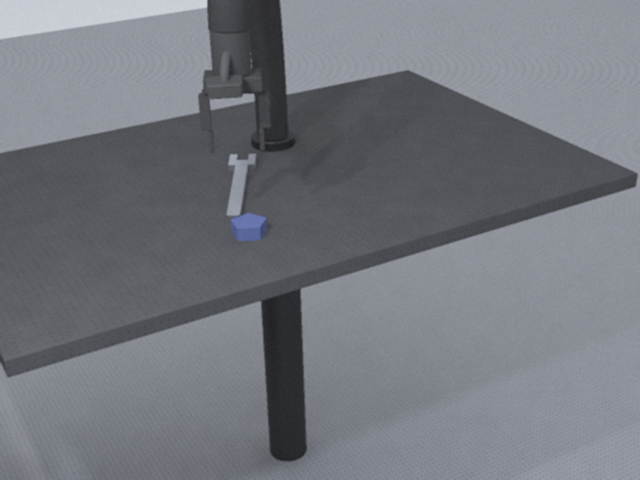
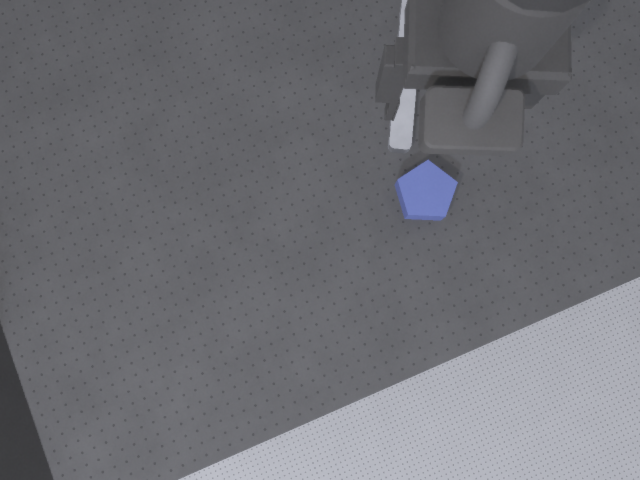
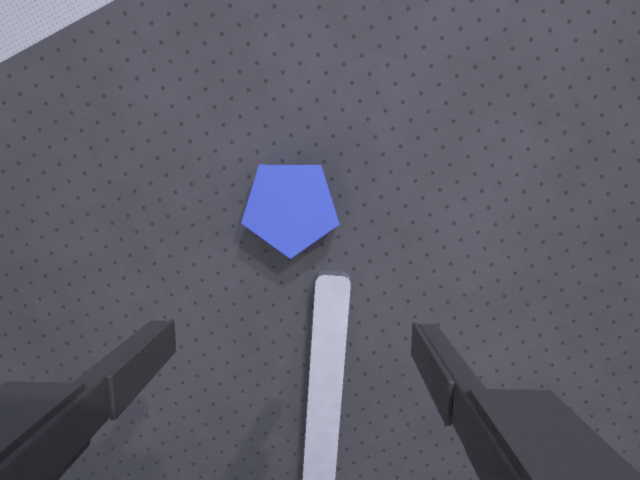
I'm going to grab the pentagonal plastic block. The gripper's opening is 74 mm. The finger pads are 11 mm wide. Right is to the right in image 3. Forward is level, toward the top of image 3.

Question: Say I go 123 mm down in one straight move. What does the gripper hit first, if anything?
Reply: Nothing
